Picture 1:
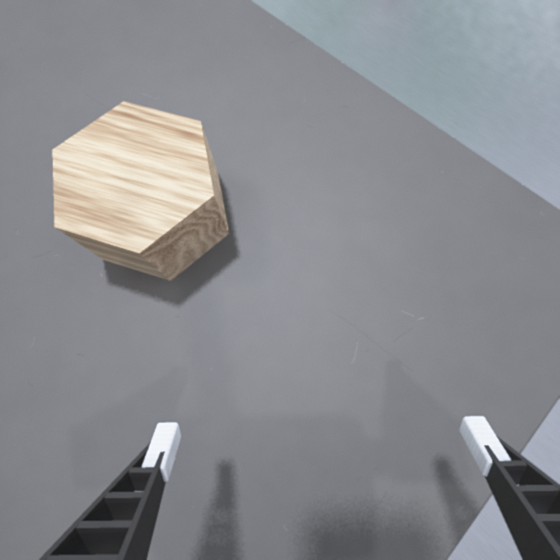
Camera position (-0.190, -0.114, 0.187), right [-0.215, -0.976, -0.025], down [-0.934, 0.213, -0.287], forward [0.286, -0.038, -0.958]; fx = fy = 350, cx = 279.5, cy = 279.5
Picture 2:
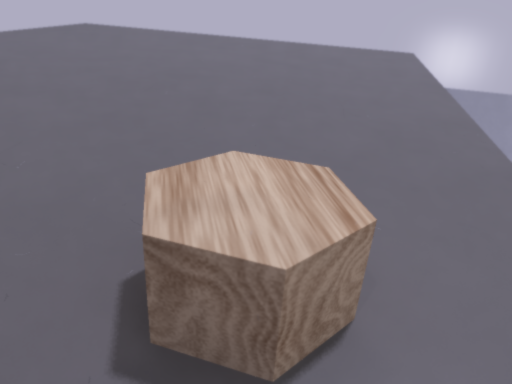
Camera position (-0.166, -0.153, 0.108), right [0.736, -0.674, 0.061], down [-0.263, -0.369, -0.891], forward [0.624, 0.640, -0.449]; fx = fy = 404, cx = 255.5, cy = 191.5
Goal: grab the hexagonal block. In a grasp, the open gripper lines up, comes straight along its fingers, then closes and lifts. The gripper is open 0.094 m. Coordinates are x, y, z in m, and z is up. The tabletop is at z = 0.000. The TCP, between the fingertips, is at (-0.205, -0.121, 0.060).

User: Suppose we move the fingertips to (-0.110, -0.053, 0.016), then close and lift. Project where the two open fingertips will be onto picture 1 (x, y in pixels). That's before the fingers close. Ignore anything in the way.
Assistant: (55, 258) and (231, 253)

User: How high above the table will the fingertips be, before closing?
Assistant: 0.016 m

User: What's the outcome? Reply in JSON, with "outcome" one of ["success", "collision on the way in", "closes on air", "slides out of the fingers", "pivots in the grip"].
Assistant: {"outcome": "slides out of the fingers"}
